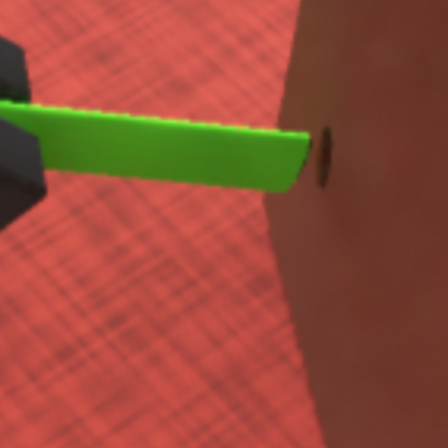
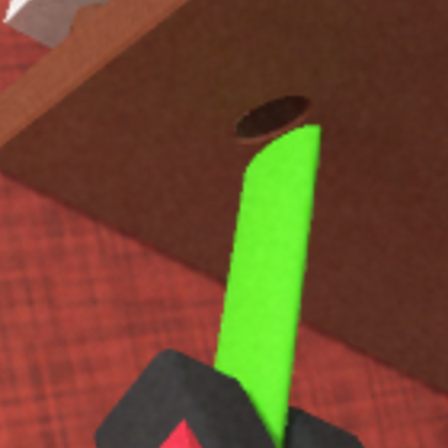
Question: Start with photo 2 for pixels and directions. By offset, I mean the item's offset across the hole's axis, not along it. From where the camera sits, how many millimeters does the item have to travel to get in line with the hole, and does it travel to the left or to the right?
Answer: 1 mm, to the left
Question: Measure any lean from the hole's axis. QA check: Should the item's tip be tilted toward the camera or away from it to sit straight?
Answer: The tip should be tilted 12.2° toward the camera.
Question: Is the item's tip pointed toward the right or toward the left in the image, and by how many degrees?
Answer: Toward the left, 3.8°
